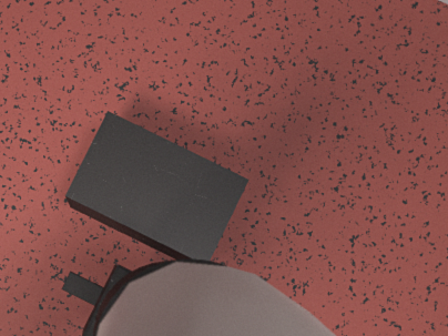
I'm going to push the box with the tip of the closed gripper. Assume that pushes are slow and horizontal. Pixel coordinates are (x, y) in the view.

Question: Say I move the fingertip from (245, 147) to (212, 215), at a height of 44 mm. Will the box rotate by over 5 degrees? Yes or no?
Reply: Yes
